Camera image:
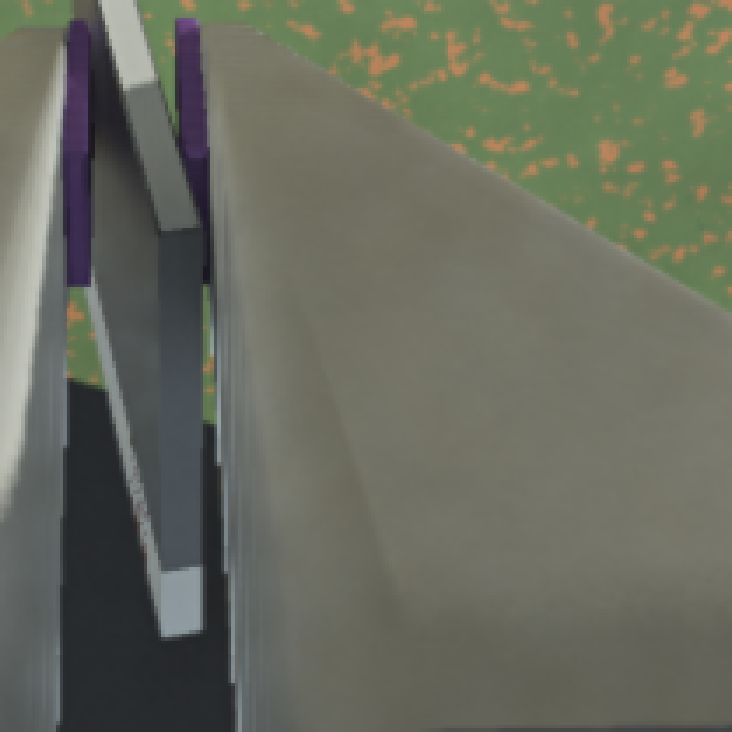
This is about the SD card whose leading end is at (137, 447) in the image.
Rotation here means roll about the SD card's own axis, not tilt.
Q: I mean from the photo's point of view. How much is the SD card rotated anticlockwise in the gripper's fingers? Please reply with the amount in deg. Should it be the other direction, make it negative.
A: 10.3

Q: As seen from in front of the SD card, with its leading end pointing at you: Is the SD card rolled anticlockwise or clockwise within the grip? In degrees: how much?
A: Clockwise, 10.3 degrees

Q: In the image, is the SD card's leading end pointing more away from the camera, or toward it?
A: Away
